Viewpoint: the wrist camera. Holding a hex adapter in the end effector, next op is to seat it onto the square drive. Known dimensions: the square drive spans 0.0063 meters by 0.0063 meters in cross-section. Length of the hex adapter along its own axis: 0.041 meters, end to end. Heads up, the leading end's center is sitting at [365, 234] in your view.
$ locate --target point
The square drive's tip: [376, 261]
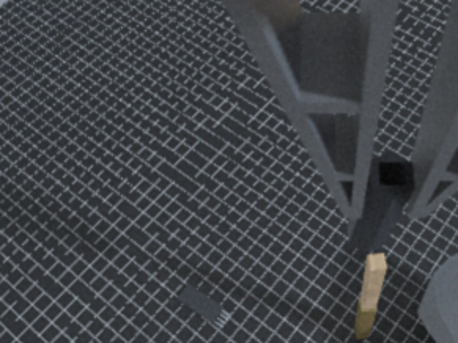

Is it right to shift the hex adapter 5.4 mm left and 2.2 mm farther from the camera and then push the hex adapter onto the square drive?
Not yet. That move goes the wrong way. Tilt the hex adapter's upper end 6° left, pivoting on its leading end. Turn it 6° counterclockwise, as seen from its upper end. Shift the hex adapter 5.4 mm right and 2.2 mm farther from the camera. Then push it straight on.
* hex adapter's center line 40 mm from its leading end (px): [391, 174]
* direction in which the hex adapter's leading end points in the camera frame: [-0.10, 0.47, 0.88]
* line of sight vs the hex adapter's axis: 24°
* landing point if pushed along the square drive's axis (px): [361, 264]
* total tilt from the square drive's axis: 6°
